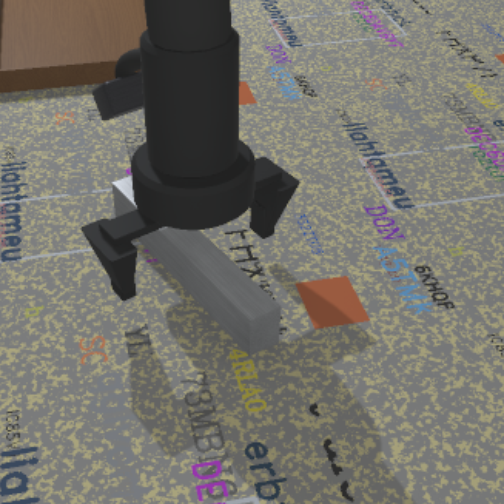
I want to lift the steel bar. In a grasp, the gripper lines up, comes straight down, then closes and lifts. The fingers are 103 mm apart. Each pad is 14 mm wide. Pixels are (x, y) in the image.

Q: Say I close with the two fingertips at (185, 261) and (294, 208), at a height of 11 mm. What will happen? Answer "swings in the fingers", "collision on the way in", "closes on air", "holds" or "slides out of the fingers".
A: collision on the way in
